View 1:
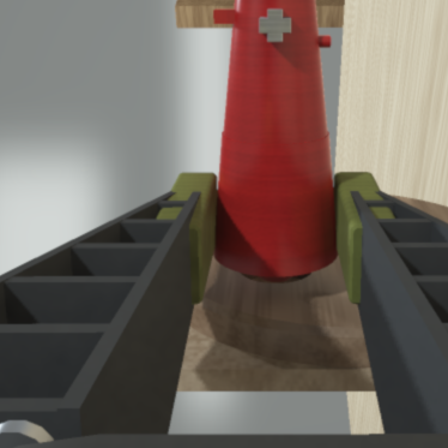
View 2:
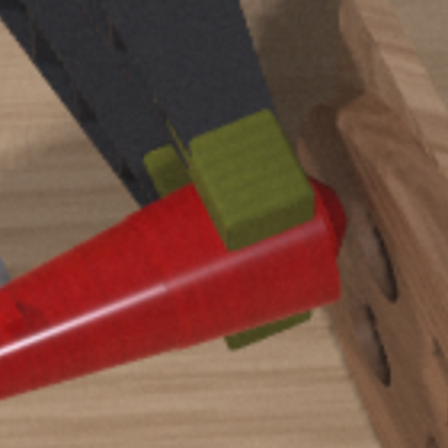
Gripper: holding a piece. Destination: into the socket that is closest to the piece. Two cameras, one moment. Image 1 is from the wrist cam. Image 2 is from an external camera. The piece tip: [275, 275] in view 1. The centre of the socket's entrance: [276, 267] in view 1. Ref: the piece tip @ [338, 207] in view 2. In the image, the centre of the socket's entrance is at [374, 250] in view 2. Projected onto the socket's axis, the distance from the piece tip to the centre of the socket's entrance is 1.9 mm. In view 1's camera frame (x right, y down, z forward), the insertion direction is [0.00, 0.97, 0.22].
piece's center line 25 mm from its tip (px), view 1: [275, 162]
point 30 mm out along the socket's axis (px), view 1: [275, 137]
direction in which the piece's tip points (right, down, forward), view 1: [0.00, 0.97, 0.22]
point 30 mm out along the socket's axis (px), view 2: [193, 324]
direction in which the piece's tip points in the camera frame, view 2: [0.91, -0.39, 0.12]
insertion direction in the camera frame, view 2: [0.91, -0.39, 0.12]
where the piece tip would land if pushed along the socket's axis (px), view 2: [349, 203]
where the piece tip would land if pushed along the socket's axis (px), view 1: [275, 284]
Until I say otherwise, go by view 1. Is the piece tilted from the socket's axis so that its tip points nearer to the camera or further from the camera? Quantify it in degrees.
0°
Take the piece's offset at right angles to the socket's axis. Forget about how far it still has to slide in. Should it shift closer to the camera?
No
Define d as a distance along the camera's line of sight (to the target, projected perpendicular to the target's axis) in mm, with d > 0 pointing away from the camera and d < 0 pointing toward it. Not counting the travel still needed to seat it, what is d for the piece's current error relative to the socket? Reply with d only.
-9
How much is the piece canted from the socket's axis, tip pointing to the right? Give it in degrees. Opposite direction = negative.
0
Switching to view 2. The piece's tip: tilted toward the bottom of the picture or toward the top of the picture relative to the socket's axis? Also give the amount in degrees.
0°
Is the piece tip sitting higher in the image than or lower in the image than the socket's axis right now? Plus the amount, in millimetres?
8 mm higher
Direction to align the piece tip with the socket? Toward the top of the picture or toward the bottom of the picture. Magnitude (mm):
8 mm down
